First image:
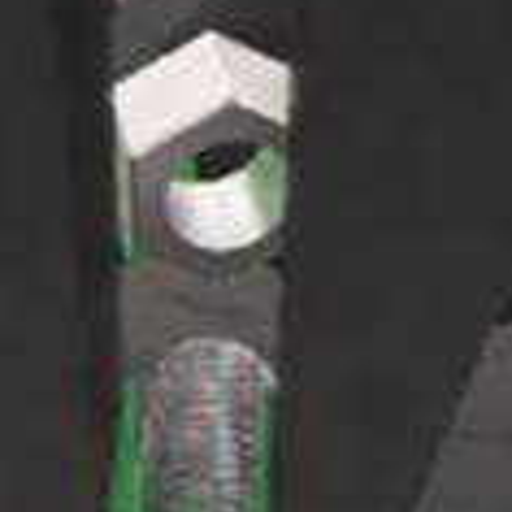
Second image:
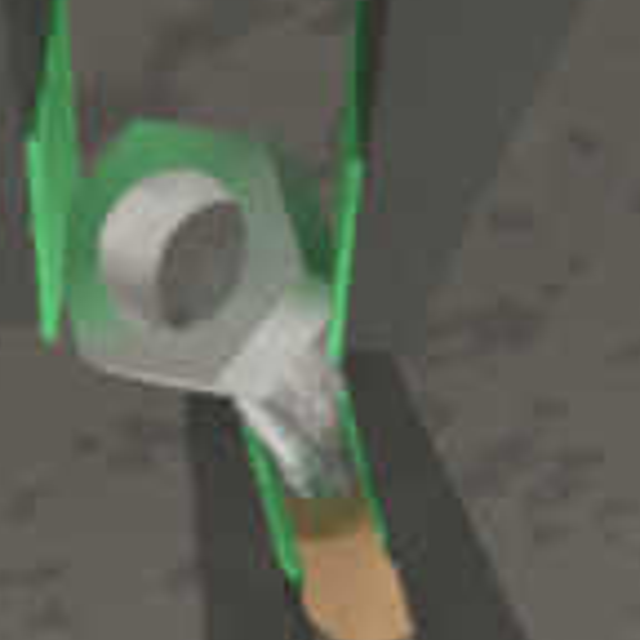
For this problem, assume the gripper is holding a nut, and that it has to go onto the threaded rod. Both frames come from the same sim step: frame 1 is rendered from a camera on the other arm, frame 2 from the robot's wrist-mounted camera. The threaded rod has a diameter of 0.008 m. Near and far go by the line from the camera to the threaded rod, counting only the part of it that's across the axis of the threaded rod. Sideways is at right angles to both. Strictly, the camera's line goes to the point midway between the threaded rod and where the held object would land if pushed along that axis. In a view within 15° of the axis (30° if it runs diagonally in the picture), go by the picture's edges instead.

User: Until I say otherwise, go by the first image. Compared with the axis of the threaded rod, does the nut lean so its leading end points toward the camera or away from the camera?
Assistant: Away

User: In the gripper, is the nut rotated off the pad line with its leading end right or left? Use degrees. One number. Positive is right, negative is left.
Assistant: 23

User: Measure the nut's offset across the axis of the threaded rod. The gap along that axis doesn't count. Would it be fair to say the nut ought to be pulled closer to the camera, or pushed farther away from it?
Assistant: pushed

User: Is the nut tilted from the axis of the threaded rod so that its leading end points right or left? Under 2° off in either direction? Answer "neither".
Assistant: Right

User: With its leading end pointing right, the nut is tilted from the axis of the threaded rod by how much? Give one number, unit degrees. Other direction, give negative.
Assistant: 16
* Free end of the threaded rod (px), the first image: (213, 391)
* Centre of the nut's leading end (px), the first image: (229, 196)
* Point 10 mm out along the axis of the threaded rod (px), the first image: (221, 308)
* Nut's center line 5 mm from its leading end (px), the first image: (212, 148)
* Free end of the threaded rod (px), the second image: (245, 289)
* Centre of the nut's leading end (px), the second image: (225, 274)
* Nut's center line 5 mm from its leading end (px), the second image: (187, 257)
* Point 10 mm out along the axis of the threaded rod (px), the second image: (213, 215)
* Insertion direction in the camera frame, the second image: [0.14, 0.35, 0.92]
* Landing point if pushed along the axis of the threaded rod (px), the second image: (270, 372)
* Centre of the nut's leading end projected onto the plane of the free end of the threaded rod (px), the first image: (218, 305)
